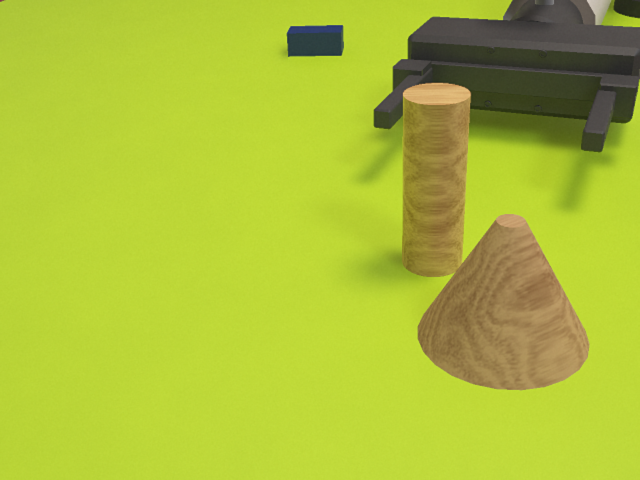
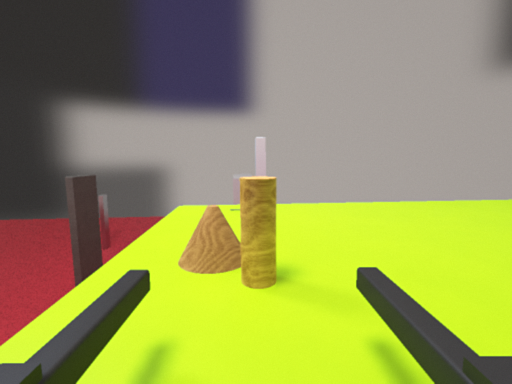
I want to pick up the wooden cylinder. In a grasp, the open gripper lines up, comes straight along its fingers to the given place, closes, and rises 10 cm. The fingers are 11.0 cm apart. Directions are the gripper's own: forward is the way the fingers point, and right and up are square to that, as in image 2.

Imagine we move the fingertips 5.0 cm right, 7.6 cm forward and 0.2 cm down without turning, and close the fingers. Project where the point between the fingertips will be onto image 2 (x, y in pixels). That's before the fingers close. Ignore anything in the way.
(313, 239)

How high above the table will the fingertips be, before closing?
3.9 cm

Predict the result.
A finger hits the wooden cylinder on the way in.

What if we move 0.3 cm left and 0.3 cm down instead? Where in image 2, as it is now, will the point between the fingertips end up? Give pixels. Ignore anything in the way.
(247, 282)

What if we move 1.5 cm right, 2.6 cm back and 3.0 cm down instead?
(287, 365)
